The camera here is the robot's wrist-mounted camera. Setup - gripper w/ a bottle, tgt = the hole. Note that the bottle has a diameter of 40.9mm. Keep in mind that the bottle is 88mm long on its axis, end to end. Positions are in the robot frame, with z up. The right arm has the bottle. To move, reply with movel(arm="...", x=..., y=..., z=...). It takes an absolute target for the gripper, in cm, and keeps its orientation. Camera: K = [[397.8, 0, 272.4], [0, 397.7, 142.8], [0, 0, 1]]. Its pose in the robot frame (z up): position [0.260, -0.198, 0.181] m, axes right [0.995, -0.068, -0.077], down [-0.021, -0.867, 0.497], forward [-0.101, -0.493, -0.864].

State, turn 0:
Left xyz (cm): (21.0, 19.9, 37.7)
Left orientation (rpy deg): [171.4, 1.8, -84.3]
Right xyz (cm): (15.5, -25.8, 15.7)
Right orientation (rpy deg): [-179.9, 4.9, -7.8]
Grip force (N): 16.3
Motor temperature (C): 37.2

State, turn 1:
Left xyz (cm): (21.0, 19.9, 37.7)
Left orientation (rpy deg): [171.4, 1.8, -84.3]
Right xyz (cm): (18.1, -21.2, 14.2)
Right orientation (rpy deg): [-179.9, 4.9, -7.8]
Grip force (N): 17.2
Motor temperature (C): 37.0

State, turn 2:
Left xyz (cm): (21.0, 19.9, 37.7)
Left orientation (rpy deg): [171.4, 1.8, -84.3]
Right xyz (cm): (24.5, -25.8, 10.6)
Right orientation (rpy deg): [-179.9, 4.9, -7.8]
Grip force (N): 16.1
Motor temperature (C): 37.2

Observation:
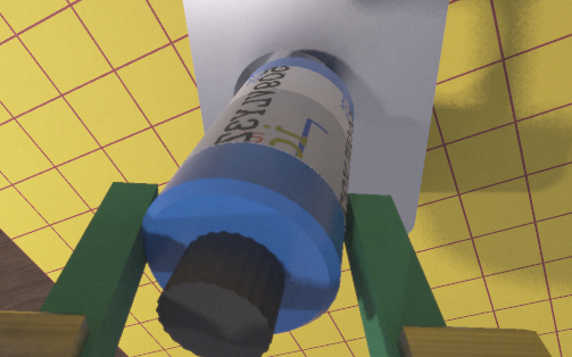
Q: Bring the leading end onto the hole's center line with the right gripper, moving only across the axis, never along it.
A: movel(arm="right", x=24.1, y=-26.2, z=10.6)
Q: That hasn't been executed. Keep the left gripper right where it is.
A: movel(arm="left", x=21.0, y=19.9, z=37.7)
